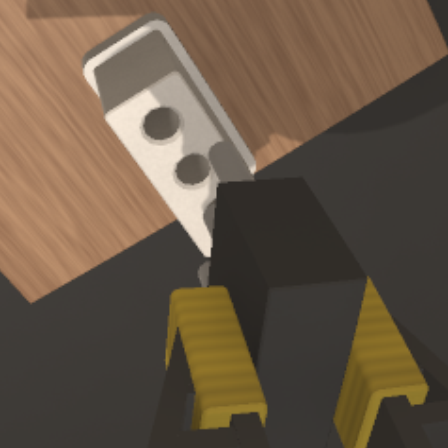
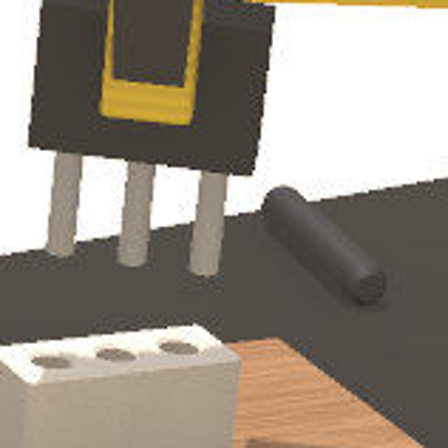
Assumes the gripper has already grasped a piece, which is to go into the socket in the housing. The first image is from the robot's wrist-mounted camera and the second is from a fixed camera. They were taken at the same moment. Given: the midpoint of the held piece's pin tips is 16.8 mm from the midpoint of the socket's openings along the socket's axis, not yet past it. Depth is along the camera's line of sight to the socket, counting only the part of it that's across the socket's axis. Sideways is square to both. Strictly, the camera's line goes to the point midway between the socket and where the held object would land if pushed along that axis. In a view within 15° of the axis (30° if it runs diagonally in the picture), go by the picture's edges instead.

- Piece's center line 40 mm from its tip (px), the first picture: [286, 370]
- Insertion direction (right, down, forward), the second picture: [-0.08, 0.93, 0.36]
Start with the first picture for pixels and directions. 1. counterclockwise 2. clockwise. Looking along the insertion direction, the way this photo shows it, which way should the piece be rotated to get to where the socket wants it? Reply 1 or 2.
1
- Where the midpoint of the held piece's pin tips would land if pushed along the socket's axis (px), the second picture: [122, 354]
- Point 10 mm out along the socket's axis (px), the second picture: [121, 296]
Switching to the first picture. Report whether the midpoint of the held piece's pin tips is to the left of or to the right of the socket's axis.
Right
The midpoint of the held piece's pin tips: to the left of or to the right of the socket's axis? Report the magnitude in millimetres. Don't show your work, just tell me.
Right, 1 mm
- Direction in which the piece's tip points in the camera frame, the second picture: [-0.09, 0.92, 0.39]
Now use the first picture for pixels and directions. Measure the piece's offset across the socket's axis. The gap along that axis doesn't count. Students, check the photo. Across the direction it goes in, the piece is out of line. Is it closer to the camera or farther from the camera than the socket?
Closer
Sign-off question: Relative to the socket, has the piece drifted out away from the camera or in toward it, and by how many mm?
In toward the camera, 1 mm
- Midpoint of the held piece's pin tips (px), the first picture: [216, 214]
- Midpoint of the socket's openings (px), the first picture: [193, 171]
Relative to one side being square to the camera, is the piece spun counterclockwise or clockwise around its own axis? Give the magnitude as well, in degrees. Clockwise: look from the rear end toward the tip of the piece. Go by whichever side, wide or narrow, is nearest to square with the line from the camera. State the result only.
Clockwise, 25.5 degrees
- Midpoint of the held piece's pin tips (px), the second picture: [131, 260]
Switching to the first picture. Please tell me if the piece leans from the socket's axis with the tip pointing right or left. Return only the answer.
Left
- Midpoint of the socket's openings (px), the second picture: [116, 352]
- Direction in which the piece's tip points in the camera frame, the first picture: [-0.08, -0.49, 0.87]
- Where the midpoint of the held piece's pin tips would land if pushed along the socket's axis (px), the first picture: [197, 166]
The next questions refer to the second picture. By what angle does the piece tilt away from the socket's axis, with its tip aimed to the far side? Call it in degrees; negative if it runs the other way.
+1.9
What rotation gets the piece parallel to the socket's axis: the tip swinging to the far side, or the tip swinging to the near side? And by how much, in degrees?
Near side, 1.9 degrees
